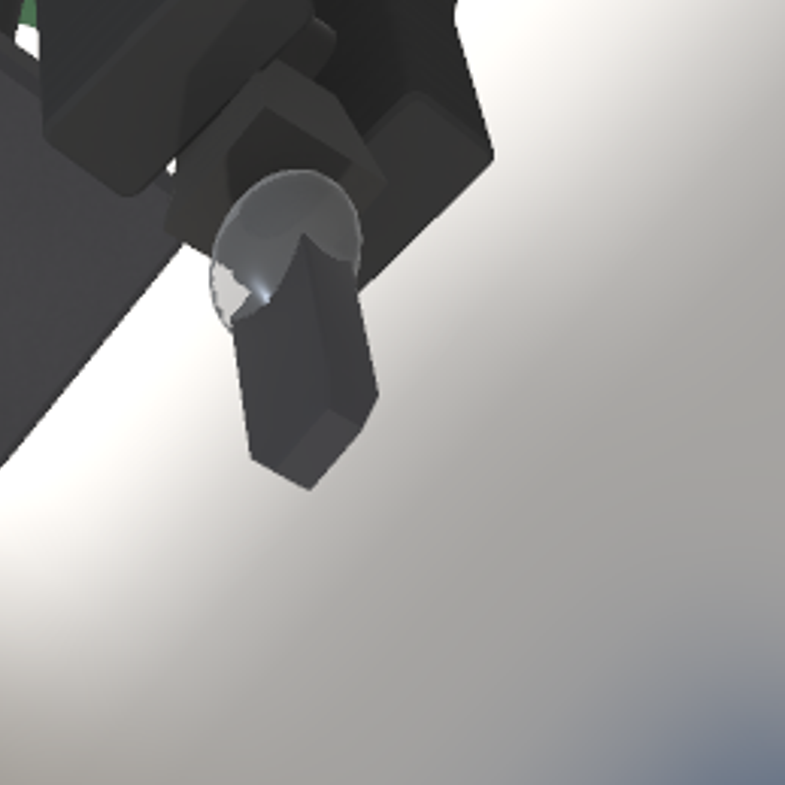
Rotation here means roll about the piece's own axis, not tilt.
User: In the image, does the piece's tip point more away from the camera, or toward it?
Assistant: toward
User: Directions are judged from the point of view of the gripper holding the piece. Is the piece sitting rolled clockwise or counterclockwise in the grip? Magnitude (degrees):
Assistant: clockwise, 6°
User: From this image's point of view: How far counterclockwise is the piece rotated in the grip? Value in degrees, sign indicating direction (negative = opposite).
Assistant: 6
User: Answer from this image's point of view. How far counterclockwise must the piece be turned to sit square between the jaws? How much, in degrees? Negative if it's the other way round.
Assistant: -6
